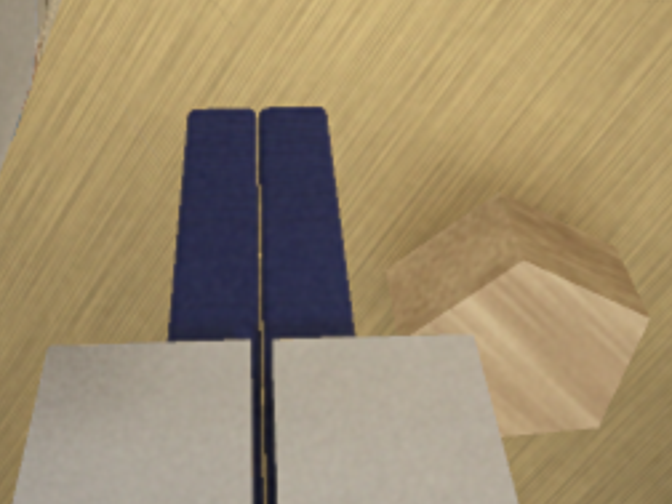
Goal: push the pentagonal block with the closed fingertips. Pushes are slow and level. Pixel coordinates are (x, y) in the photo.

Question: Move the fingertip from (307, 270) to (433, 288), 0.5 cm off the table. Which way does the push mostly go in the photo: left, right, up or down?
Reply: right

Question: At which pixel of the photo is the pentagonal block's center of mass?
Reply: (512, 322)

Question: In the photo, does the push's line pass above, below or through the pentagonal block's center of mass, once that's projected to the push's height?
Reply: Through it

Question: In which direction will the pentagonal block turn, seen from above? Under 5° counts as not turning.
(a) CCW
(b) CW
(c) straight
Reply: c
